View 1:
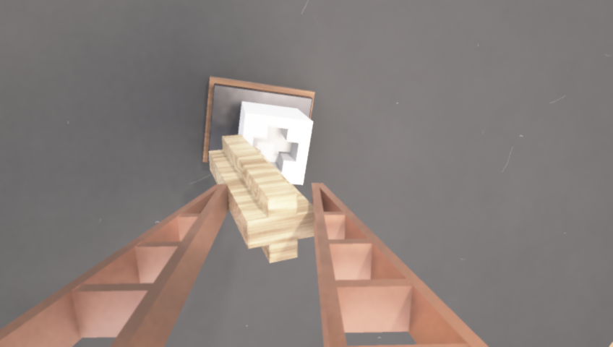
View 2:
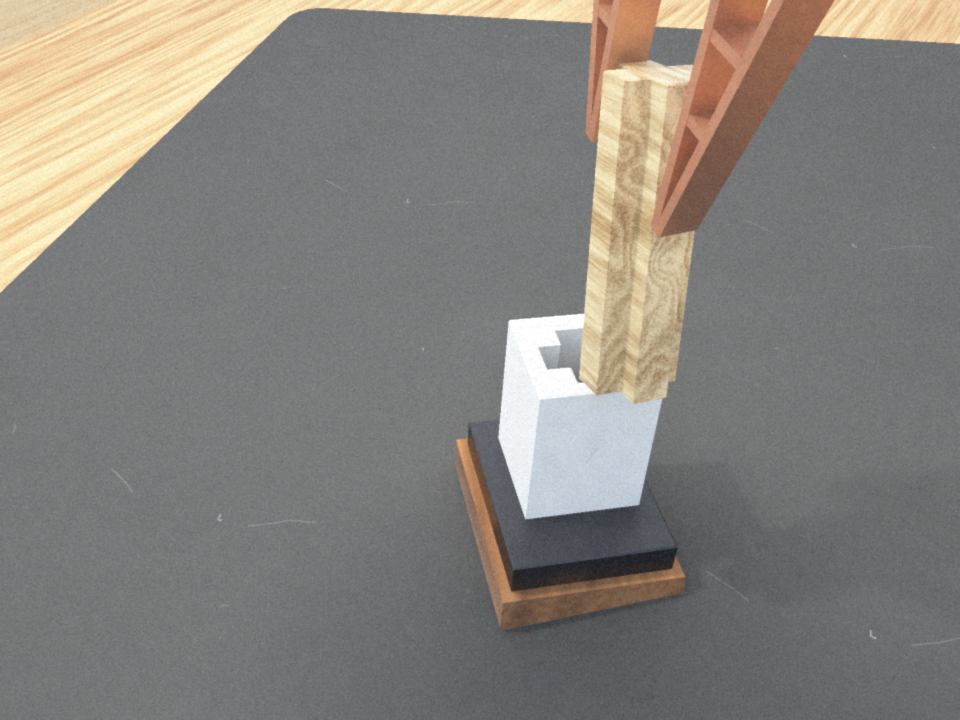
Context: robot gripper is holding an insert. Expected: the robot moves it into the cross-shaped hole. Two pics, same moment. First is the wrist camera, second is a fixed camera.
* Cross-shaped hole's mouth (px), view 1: (275,150)
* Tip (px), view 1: (232,157)
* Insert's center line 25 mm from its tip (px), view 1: (246,176)
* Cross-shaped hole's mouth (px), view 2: (584,351)
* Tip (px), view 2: (626,380)
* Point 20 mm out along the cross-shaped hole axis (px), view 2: (594,285)
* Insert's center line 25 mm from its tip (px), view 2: (637,281)
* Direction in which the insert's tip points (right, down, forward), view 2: [-0.02, 0.88, 0.47]
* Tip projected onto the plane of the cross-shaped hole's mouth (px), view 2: (623,400)
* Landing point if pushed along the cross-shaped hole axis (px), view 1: (232,154)

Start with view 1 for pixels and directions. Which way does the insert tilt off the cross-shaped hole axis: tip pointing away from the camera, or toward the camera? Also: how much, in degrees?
4° toward

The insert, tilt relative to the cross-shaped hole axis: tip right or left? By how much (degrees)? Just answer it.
10° left

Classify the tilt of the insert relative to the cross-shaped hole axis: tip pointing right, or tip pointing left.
Left

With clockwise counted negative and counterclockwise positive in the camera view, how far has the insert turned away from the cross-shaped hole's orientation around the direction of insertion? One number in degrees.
+9°

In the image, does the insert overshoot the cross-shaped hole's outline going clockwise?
No.

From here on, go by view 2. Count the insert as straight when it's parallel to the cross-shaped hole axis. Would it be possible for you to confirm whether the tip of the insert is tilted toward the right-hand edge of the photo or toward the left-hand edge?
It is tilted toward the right-hand edge.

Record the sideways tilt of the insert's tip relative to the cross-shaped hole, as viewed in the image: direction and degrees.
Right, 4°
